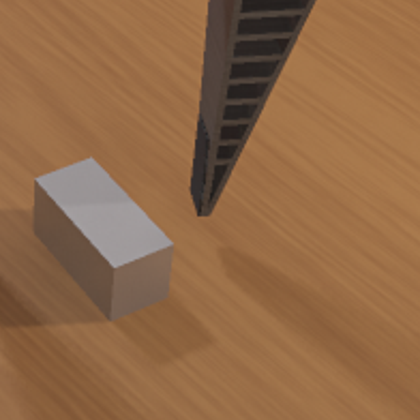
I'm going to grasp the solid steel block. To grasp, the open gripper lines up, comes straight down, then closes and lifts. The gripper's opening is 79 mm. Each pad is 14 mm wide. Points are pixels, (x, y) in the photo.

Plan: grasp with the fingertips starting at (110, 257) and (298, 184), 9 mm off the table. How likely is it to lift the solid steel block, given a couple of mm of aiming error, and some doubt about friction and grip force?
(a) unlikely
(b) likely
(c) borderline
a
